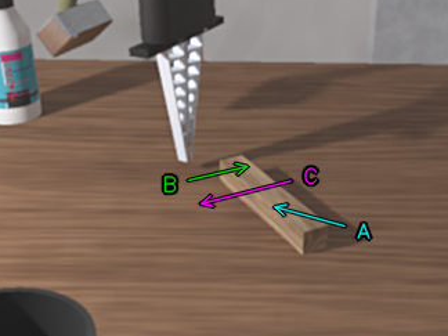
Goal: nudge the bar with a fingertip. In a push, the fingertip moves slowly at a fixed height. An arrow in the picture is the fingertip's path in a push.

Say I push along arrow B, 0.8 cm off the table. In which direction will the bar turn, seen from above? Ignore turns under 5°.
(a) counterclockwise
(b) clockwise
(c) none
b
